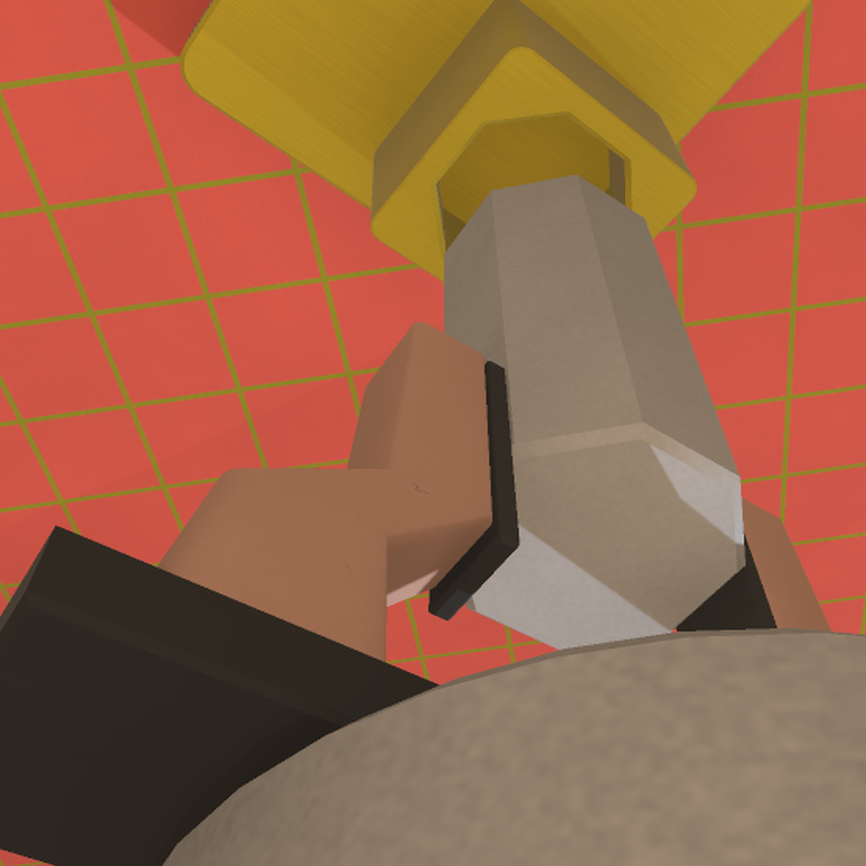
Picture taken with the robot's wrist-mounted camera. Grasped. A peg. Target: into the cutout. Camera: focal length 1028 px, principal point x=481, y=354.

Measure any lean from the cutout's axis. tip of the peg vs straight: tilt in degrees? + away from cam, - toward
+2.0°
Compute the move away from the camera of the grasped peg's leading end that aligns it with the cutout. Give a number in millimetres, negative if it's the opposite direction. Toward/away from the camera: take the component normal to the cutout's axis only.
0
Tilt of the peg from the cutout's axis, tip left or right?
right
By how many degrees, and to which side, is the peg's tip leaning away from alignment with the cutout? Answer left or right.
1.6 degrees, right
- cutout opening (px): x=533, y=209
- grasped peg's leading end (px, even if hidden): x=549, y=269
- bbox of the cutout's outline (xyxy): [437, 118, 627, 291]
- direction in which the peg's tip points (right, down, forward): [-0.03, -0.55, 0.83]
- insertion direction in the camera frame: [-0.06, -0.57, 0.82]
